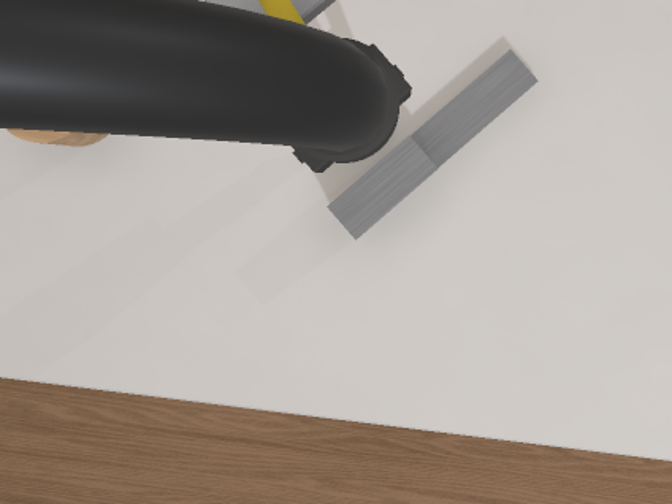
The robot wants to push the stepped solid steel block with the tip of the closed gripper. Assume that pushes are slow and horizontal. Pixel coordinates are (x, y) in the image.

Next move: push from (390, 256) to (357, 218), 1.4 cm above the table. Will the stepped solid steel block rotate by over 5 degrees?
Yes
